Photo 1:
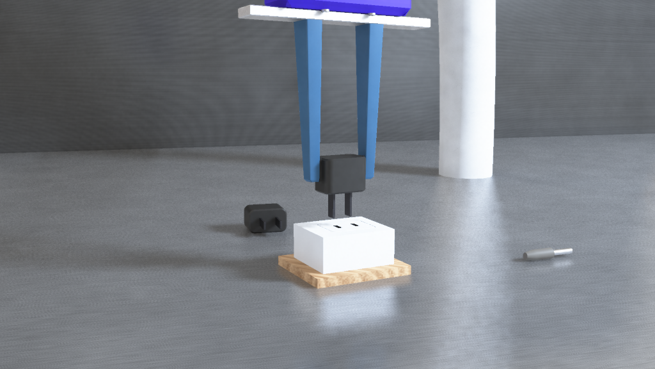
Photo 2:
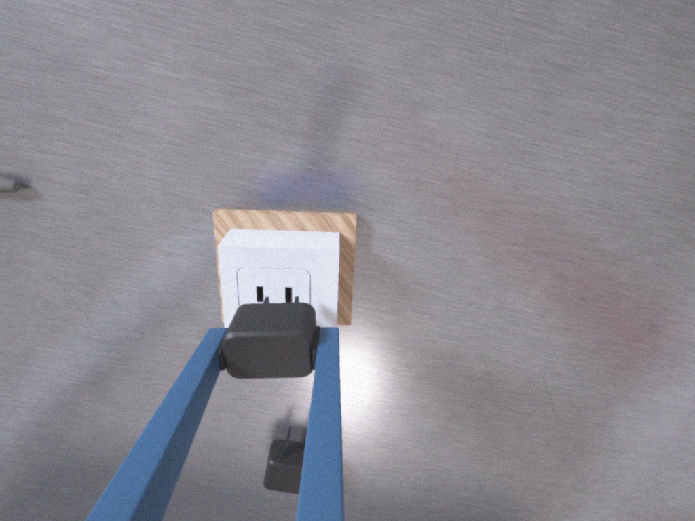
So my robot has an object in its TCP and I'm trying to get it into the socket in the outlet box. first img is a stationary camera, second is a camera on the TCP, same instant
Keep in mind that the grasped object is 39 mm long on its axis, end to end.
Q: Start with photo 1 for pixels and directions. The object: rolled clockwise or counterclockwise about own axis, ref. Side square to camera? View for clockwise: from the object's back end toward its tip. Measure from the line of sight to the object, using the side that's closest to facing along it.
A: counterclockwise
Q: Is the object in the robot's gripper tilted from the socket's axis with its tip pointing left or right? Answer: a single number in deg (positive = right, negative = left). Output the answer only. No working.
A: 0
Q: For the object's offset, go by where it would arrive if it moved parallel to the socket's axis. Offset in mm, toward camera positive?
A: 2 mm
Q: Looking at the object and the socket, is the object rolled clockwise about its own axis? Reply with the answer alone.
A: no
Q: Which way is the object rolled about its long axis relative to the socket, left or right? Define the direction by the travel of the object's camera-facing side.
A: right
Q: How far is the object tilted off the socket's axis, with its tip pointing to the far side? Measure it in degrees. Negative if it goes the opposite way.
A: 0
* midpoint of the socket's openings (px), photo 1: (346, 225)
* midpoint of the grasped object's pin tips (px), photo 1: (339, 216)
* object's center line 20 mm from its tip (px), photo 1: (340, 186)
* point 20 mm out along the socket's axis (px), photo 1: (346, 195)
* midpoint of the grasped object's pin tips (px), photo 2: (282, 302)
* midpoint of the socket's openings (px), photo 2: (274, 294)
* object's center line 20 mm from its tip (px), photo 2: (276, 327)
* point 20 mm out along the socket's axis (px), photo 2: (267, 317)
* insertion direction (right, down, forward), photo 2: [-0.02, -0.38, 0.92]
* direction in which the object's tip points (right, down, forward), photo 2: [-0.02, -0.38, 0.92]
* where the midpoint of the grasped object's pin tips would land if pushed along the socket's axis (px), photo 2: (284, 295)
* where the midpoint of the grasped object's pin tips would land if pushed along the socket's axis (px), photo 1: (339, 226)
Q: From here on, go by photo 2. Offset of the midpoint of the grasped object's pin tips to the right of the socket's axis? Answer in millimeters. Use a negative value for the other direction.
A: 5
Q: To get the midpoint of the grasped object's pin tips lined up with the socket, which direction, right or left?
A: left
